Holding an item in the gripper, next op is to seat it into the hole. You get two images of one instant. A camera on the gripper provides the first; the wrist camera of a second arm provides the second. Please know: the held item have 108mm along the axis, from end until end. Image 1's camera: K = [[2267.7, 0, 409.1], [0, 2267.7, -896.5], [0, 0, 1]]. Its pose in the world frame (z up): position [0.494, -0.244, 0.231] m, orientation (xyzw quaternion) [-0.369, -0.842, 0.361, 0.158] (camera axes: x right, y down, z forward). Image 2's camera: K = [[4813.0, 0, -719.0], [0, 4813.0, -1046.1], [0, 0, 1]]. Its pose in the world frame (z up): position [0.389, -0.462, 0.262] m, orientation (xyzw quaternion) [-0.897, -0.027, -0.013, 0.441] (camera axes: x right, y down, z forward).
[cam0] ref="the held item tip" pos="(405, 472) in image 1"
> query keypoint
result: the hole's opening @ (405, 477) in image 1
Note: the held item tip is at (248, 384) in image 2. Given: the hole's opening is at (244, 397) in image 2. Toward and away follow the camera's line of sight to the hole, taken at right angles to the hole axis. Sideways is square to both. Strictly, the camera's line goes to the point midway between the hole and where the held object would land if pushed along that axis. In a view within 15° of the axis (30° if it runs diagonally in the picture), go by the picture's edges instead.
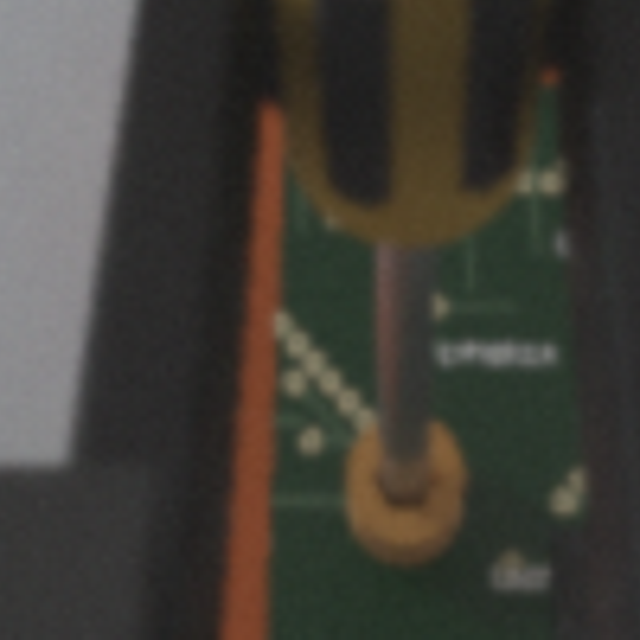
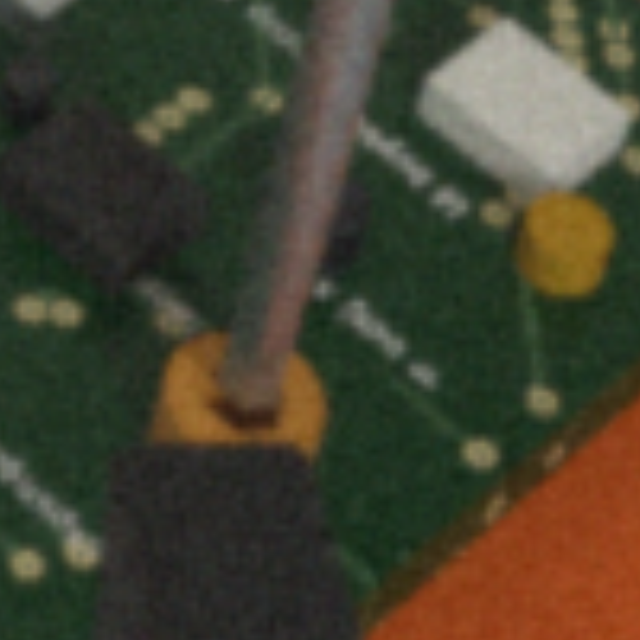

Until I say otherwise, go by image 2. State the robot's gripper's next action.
It's lined up and straight, so slide it straight in.

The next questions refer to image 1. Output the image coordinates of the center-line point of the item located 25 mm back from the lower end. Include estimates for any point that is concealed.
(406, 368)

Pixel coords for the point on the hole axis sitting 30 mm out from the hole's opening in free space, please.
(404, 351)

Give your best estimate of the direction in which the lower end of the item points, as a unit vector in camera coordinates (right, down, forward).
[0.00, 0.72, 0.69]

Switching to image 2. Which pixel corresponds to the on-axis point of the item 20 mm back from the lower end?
(306, 170)

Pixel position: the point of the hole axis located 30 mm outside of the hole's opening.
(334, 74)

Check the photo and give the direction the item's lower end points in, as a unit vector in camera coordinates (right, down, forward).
[-0.04, 0.79, 0.61]

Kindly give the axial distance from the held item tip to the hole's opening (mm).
1.3

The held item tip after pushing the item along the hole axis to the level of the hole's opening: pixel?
(244, 397)

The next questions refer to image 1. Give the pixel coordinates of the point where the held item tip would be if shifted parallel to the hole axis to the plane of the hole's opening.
(405, 477)
